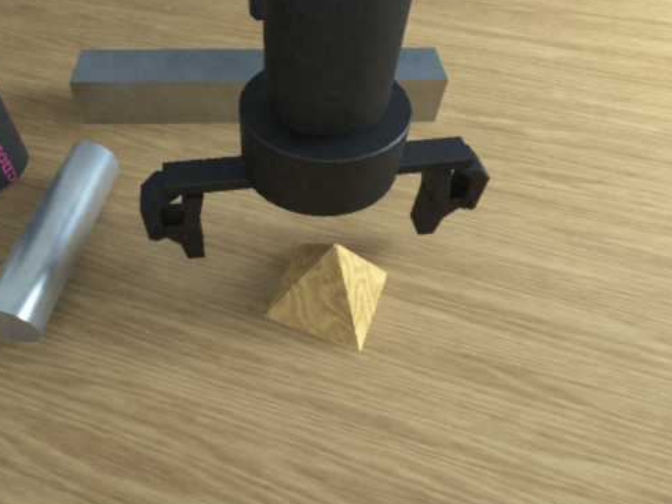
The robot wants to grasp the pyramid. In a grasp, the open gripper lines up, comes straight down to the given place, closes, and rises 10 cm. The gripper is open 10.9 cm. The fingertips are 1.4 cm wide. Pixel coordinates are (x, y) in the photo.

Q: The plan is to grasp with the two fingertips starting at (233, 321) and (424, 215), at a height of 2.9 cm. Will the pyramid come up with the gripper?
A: No
